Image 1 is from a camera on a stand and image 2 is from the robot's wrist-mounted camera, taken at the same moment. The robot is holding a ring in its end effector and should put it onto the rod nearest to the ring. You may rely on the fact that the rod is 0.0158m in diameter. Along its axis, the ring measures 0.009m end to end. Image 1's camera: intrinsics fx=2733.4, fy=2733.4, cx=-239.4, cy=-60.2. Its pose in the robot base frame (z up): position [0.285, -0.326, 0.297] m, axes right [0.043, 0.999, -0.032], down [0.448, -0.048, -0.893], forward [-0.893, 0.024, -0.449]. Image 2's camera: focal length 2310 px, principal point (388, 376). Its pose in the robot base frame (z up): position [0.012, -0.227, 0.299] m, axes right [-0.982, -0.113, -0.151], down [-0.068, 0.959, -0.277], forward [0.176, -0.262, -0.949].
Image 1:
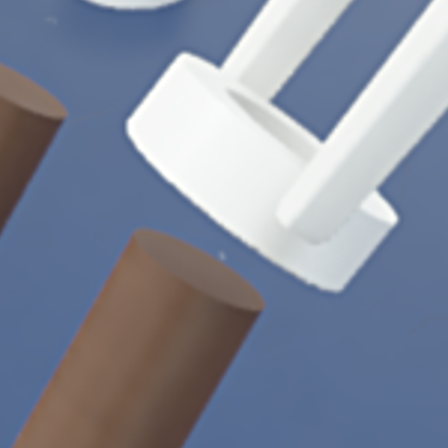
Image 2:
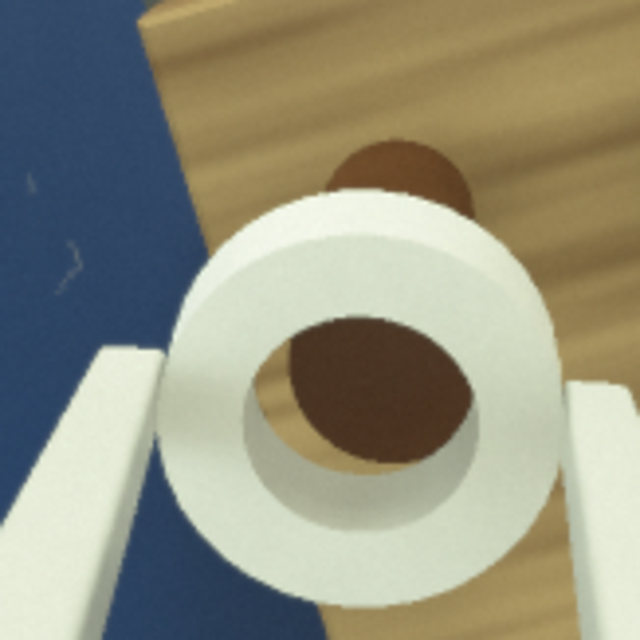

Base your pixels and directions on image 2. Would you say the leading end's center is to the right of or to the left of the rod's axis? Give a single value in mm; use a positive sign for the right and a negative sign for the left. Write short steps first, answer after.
Leading end at (364, 373), rod at (392, 363)
Gap along the axis ≈ 8.2 mm
Pushed straight on, it lands at (366, 347)
Its miss has a component of 25.9 px to the left
Scale that way ≈ 13.25 px/mm
Offset = 25.9 / 13.25 = 2.0 mm
Final answer: -2.0

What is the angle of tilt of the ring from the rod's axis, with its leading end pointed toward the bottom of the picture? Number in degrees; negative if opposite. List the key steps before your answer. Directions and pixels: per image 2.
Leading end at (364, 373)
10 mm back along its center line: (360, 430)
If it were straight, that would be at (361, 408)
The difference has a component of 22.3 px toward the bottom of the picture
At about 14.24 px/mm, that's 22.3 / 14.24 = 1.6 mm
Its rear end leans asin(1.6 / 10) = 9° that way, so its leading end points toward the top of the picture
Final answer: -9

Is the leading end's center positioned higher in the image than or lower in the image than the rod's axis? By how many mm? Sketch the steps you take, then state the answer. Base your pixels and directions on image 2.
Leading end at (364, 373), rod at (392, 363)
Gap along the axis ≈ 8.2 mm
Pushed straight on, it lands at (366, 347)
Its miss has a component of 16.1 px toward the top of the picture
Scale that way ≈ 12.89 px/mm
Offset = 16.1 / 12.89 = 1.2 mm
Final answer: Higher, 1.2 mm
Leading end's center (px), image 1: (232, 206)
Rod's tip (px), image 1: (199, 268)
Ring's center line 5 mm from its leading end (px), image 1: (261, 169)
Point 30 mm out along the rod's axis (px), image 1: (338, 26)
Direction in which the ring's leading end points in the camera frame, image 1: [-0.58, 0.79, 0.18]
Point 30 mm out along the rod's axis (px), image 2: (389, 475)
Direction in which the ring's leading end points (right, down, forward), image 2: [0.02, -0.39, 0.92]
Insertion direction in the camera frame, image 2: [0.01, -0.24, 0.97]
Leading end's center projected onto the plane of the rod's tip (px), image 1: (194, 272)

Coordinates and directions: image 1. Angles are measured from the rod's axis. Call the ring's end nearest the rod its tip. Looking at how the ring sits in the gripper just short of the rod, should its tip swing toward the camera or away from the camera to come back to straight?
Its tip should swing 4° away from the camera.

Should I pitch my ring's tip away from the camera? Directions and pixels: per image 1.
Yes.

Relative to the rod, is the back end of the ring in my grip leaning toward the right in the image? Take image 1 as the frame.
Yes

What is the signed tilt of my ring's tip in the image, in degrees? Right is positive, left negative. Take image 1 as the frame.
-8°
